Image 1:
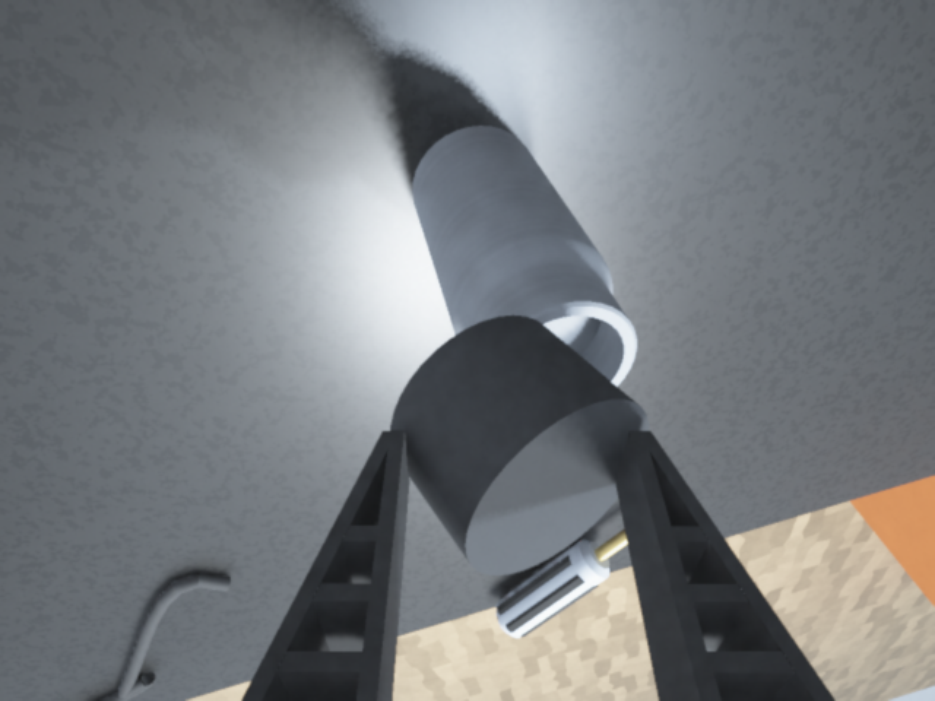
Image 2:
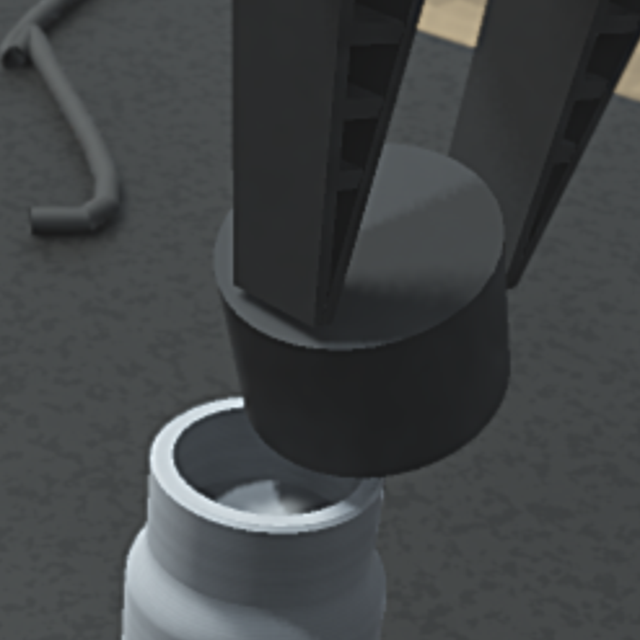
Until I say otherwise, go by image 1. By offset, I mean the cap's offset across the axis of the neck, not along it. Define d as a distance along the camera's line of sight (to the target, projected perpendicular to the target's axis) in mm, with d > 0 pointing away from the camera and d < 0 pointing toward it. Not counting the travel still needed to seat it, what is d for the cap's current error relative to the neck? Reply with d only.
-7

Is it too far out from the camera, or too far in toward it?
Too far in toward the camera, 7 mm.

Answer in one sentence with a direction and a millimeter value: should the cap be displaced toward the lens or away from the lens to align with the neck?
It should be displaced 7 mm away from the lens.

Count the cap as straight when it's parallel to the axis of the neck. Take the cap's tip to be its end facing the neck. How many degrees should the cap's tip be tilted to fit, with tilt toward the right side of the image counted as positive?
19°

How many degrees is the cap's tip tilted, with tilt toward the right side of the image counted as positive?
-19°

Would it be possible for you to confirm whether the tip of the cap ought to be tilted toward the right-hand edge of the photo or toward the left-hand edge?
It ought to be tilted toward the right-hand edge.

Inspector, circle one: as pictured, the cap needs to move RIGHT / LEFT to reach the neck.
Right
